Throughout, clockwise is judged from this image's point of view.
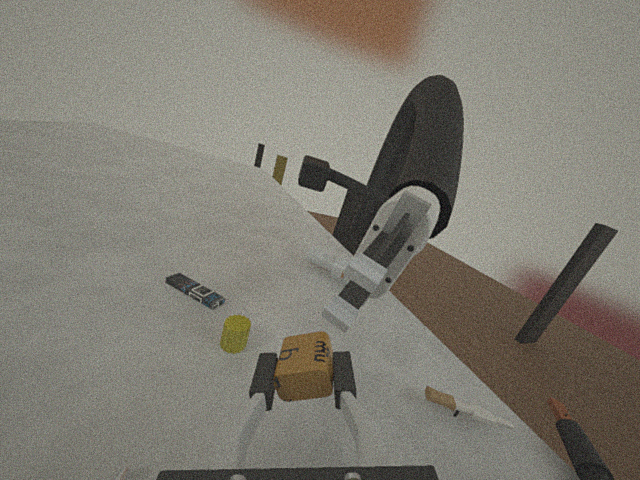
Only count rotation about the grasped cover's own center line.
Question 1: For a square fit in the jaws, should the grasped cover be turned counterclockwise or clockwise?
clockwise
